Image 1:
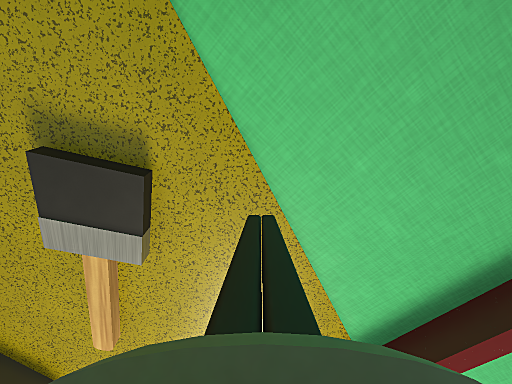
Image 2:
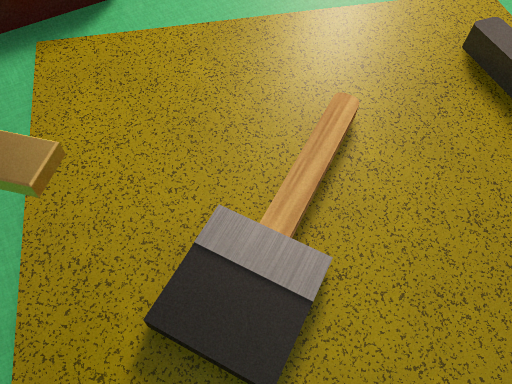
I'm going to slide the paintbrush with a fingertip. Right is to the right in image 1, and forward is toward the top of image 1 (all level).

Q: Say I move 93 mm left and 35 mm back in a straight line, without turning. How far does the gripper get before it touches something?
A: All the way
